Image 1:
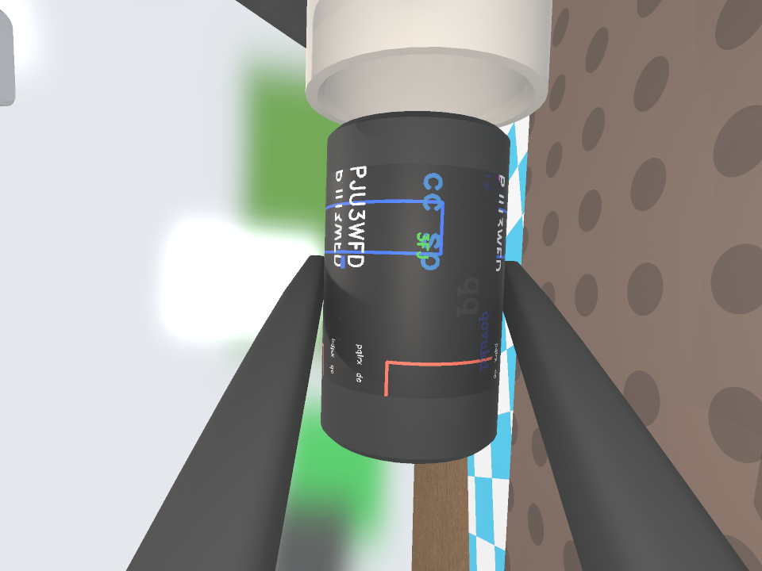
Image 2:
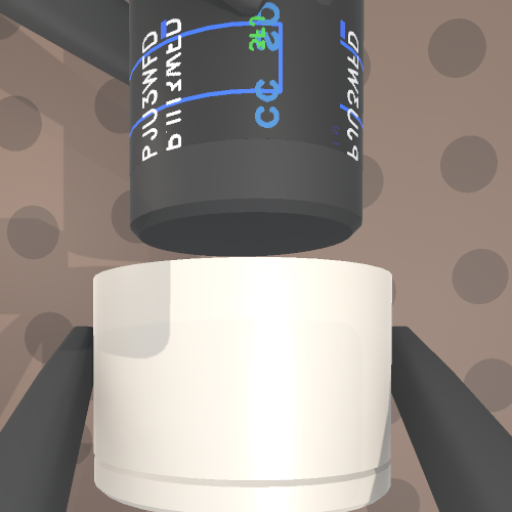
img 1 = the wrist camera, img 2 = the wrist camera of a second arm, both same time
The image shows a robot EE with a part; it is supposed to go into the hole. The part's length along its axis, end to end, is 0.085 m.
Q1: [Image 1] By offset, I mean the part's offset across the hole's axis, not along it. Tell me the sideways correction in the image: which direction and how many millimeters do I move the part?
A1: Right, 1 mm
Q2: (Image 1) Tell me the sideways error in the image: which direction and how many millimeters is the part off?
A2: Left, 1 mm
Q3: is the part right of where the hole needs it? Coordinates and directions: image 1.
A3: no
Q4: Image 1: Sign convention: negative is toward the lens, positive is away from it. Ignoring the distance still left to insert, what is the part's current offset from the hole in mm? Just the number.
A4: 1
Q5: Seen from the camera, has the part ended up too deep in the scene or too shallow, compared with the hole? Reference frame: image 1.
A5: Too deep
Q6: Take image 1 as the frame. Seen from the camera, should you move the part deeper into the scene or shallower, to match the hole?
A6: Shallower
